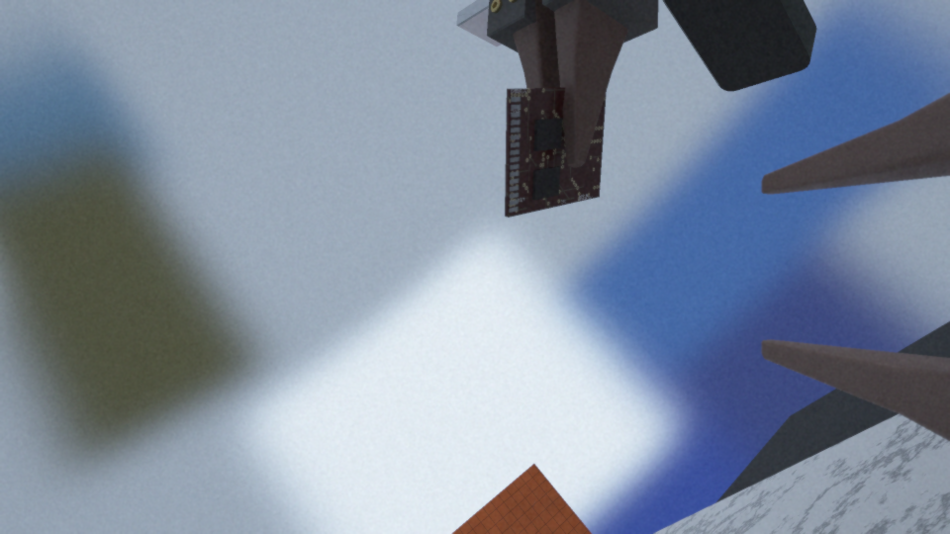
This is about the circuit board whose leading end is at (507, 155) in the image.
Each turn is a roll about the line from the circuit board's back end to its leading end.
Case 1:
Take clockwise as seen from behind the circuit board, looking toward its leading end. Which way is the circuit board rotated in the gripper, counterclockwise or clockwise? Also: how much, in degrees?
counterclockwise, 18°
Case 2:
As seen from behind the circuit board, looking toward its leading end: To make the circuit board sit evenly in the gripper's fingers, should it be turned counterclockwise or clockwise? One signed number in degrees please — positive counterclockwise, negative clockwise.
-18
